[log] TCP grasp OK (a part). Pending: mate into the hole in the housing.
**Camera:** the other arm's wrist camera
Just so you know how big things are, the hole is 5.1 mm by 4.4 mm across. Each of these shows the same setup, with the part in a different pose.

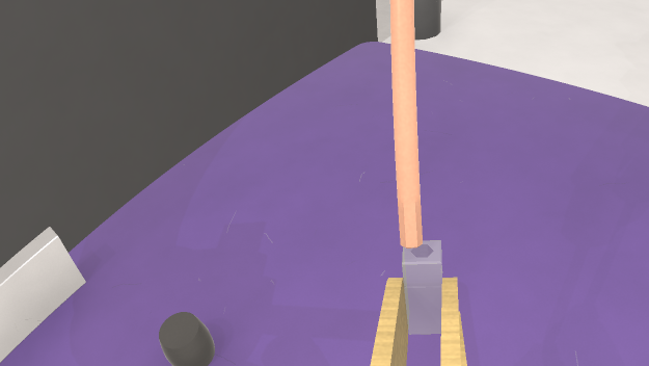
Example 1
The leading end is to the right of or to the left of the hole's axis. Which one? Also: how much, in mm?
Left, 2.2 mm
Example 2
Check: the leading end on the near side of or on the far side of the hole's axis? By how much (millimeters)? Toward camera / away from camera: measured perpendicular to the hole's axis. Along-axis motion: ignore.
Near side, 1.0 mm
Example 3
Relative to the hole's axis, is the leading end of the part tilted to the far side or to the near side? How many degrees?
Near side, 21°
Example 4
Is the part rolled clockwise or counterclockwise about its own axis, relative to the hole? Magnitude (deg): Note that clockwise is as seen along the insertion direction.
Counterclockwise, 4°
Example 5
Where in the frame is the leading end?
(411, 245)
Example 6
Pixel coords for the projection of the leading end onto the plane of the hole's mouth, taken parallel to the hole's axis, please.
(412, 254)

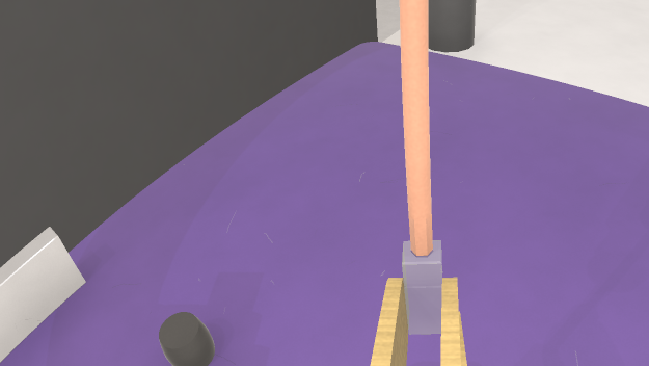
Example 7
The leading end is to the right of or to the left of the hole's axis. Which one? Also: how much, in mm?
0.0 mm
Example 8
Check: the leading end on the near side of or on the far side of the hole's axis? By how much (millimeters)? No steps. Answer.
0.0 mm
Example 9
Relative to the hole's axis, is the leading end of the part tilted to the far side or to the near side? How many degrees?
0°
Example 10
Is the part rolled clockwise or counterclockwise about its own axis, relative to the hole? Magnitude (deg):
0°
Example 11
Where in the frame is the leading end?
(422, 250)
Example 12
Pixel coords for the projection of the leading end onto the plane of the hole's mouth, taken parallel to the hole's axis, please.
(422, 250)

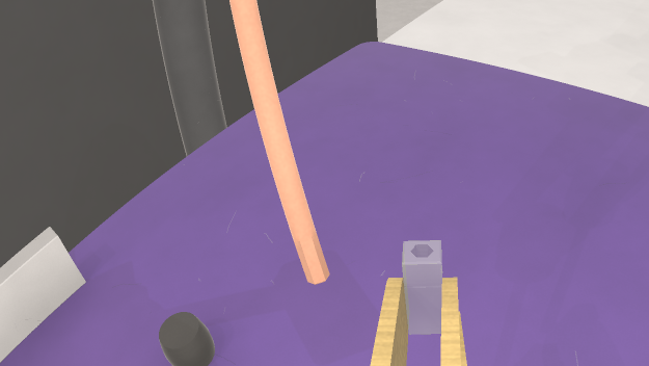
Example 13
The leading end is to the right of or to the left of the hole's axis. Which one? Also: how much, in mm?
Left, 22.6 mm
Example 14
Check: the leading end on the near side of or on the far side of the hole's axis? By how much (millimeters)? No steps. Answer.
Near side, 7.1 mm
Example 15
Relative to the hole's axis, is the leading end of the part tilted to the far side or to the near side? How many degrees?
Near side, 16°
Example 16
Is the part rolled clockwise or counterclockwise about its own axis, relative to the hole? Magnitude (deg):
Counterclockwise, 21°
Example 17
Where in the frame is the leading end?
(319, 279)
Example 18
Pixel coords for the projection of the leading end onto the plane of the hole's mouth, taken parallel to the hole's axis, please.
(321, 287)

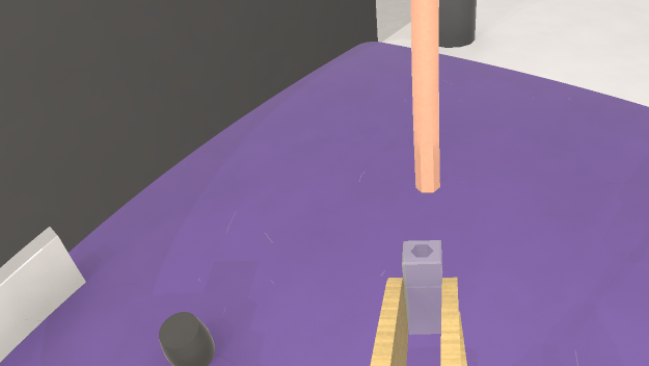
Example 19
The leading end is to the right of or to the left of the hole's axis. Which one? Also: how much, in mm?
Right, 1.8 mm
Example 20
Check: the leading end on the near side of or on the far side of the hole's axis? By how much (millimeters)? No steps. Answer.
Near side, 1.2 mm
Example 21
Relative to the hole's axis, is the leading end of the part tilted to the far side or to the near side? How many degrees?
Near side, 5°
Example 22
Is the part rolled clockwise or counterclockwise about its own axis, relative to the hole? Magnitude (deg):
0°
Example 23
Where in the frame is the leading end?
(427, 188)
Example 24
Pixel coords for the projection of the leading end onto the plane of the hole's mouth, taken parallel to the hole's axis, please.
(430, 254)

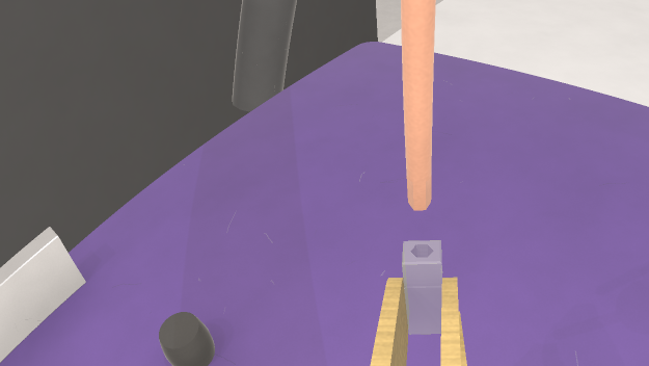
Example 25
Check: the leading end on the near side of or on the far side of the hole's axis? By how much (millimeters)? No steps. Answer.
Far side, 1.8 mm
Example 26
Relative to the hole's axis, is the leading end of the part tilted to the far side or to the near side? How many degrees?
Far side, 21°
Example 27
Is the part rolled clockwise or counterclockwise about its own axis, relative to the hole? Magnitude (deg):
Counterclockwise, 2°
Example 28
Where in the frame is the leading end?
(419, 202)
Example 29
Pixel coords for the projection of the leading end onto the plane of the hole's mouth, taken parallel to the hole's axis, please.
(421, 245)

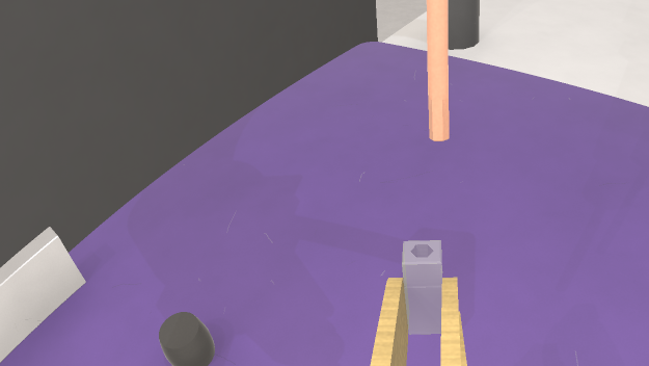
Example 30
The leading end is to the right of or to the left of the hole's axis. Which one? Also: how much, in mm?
Right, 4.7 mm
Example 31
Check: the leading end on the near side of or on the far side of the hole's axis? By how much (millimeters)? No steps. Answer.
Far side, 23.1 mm
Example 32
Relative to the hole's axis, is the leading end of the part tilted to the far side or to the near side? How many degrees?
Near side, 13°
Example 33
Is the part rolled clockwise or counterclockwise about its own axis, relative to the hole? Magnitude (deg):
Clockwise, 9°
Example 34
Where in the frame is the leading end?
(439, 139)
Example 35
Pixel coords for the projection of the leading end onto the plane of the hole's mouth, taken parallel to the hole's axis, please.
(440, 192)

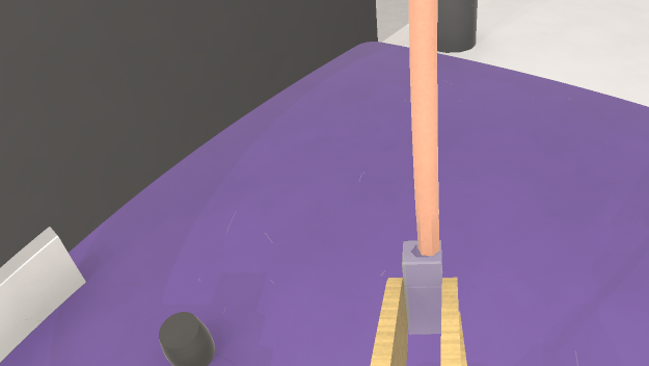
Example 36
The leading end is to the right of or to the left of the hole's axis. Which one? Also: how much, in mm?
Right, 1.5 mm
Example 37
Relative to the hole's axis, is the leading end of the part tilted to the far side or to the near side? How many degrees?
0°
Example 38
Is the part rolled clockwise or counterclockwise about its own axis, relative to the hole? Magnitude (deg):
Clockwise, 11°
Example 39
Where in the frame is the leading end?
(428, 250)
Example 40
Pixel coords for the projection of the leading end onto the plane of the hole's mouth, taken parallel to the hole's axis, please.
(428, 250)

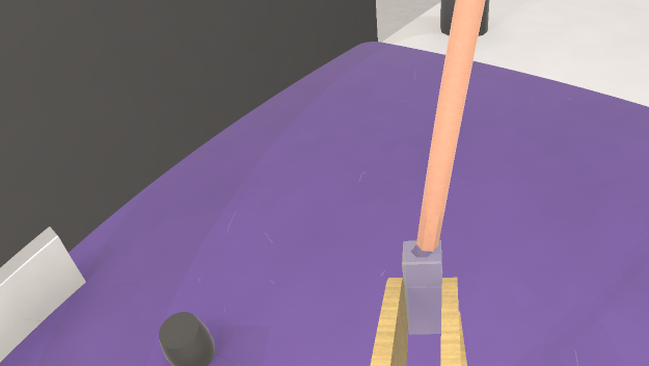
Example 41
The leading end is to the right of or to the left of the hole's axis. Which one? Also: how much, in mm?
Right, 1.2 mm
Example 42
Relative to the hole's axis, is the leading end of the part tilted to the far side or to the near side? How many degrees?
Far side, 2°
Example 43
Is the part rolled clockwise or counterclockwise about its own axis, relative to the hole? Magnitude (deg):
Counterclockwise, 1°
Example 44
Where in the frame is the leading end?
(427, 245)
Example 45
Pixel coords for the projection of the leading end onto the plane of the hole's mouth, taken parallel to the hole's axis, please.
(427, 250)
